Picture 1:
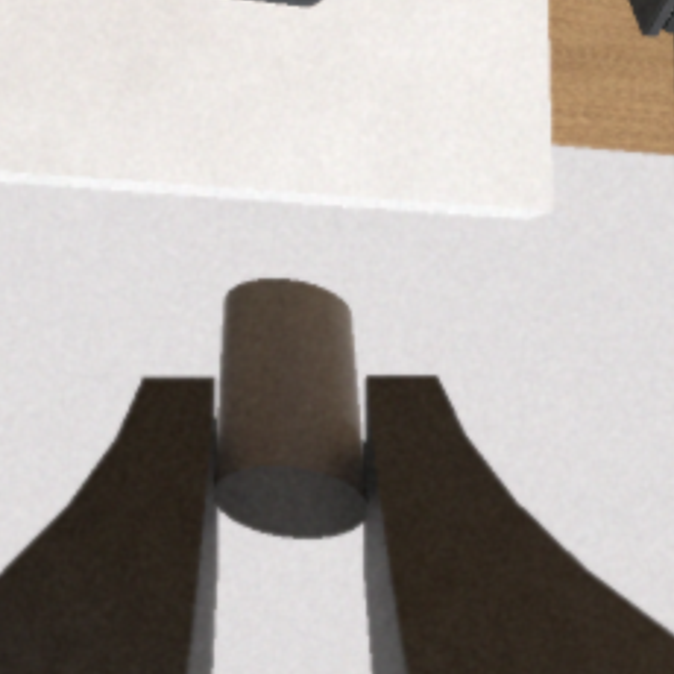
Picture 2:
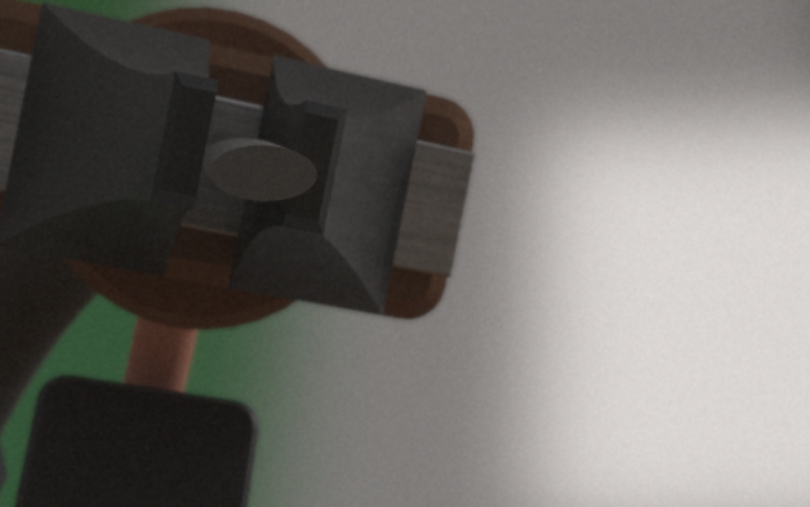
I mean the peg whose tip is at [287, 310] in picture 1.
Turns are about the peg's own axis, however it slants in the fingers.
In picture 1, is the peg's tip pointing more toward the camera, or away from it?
Away
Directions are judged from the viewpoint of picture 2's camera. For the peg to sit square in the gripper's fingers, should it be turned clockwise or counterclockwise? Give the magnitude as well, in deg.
10° clockwise
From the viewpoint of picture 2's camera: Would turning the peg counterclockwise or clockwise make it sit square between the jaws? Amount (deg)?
10° clockwise
